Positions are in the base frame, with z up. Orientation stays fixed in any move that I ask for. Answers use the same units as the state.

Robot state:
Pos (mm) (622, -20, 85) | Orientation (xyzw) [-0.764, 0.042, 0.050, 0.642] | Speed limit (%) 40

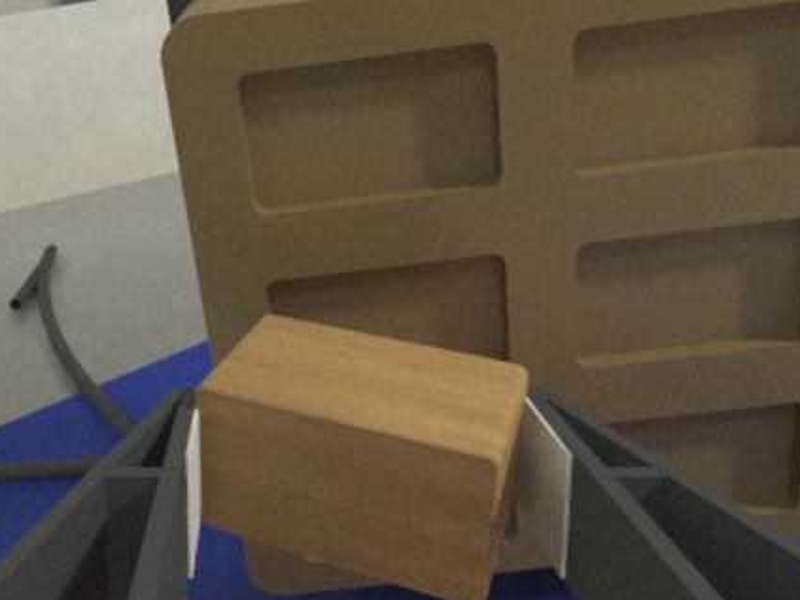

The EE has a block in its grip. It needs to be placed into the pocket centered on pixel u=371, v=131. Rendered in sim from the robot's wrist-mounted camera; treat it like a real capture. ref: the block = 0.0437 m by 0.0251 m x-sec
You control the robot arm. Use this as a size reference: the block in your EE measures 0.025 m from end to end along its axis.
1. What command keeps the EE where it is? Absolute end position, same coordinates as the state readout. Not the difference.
(622, -20, 85)
